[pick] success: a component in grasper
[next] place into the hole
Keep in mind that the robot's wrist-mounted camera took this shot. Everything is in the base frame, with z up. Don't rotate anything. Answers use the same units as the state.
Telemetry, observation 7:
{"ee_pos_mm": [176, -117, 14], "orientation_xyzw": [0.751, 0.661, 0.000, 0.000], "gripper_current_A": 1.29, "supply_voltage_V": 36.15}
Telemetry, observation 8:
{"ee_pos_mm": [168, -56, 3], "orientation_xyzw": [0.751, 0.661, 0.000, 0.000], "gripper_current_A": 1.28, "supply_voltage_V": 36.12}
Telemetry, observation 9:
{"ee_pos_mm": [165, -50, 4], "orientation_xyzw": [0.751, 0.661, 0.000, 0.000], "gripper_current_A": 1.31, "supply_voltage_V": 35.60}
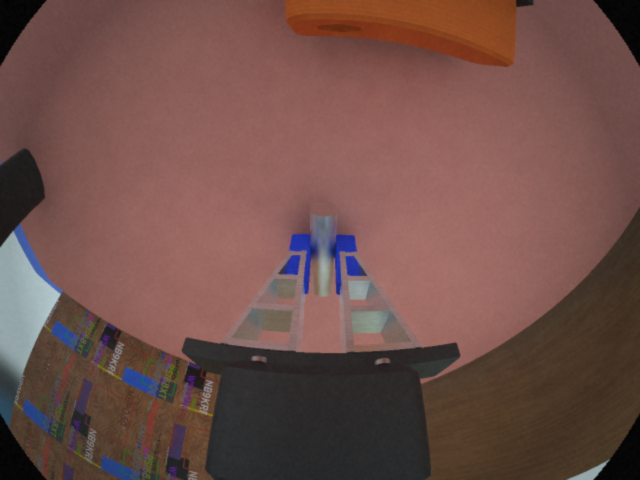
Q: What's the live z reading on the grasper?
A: 4

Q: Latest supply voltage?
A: 35.60 V

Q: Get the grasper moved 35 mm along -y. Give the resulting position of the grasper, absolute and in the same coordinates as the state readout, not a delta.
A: [165, -85, 4]
